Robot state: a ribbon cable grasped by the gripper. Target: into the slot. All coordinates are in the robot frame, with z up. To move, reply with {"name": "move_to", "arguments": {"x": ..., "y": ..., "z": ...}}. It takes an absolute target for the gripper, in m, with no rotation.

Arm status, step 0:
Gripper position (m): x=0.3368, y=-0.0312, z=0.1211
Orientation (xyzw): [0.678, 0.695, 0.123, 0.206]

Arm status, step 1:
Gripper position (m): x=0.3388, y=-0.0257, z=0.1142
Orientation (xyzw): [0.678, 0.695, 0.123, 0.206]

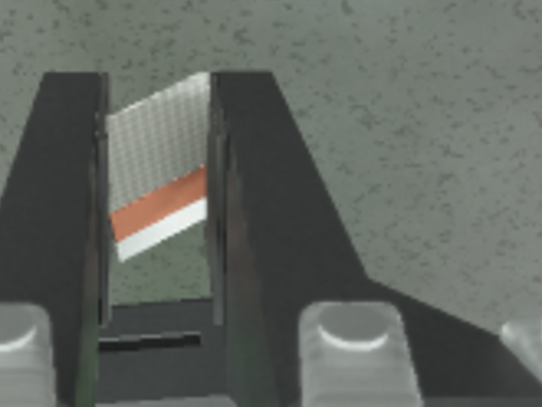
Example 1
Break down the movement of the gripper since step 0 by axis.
x=0.0020, y=0.0055, z=-0.0069
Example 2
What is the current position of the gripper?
x=0.3388, y=-0.0257, z=0.1142
